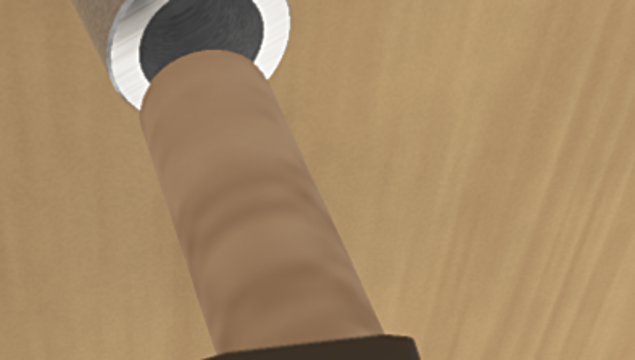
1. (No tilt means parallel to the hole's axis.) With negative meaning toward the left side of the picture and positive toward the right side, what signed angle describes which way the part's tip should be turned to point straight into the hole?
-5°
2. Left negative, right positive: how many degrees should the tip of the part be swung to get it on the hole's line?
-5°
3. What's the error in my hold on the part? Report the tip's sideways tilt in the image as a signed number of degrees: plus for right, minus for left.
5°
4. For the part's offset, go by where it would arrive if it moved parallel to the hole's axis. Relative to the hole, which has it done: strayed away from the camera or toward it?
toward
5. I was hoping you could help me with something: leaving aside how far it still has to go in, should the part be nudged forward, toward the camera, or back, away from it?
back
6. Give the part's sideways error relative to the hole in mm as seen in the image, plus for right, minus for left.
-2.9 mm
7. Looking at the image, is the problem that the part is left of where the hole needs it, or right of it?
It's left of it.
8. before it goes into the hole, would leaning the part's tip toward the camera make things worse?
no
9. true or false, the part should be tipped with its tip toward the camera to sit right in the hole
true
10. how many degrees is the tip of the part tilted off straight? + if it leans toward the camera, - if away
-7°
